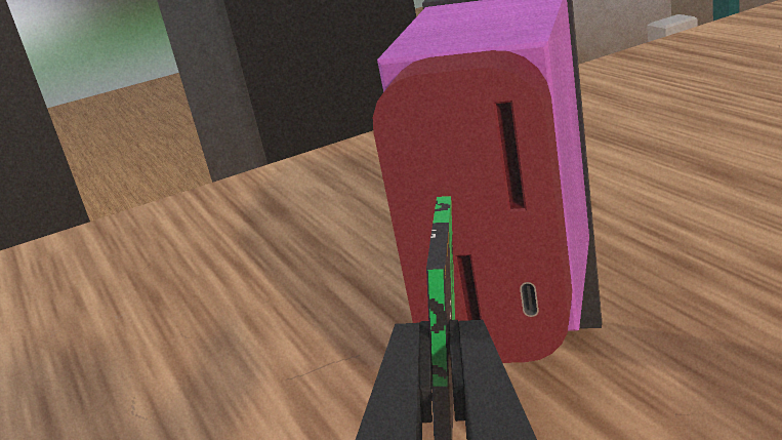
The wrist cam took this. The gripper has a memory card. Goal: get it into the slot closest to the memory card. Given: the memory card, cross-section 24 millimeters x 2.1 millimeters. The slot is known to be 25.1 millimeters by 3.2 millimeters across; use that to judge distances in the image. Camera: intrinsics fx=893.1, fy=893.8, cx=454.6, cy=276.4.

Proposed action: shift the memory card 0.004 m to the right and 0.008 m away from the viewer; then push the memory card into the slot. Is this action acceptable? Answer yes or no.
No. Tilt the memory card's tail end 6° to the left and 12° away from the viewer, pivoting on its leading end. Twist it 6° anticlockwise, as seen from its tail end. Then make that move, and slide it straight in.
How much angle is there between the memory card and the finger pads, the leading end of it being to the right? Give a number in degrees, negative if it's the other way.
3
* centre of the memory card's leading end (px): (446, 273)
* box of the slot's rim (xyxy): [495, 103, 524, 210]
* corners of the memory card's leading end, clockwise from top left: (436, 196), (451, 196), (456, 346), (442, 346)
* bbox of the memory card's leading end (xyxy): [436, 196, 456, 346]
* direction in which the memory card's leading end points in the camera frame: [0.02, -0.34, 0.94]
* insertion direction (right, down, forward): [0.18, -0.48, 0.86]
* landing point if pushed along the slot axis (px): (506, 120)
